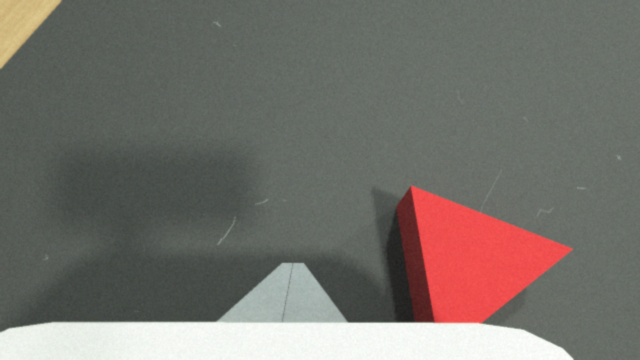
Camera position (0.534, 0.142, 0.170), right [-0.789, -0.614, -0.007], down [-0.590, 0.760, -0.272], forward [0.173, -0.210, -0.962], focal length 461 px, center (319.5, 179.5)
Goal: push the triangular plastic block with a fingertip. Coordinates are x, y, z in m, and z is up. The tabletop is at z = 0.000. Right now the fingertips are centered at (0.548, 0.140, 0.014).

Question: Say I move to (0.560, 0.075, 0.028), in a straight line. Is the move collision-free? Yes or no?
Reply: Yes

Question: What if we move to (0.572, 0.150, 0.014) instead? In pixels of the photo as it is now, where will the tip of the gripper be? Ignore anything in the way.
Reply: (217, 257)

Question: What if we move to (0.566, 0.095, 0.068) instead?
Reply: (338, 70)

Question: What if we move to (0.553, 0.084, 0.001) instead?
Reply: (375, 154)
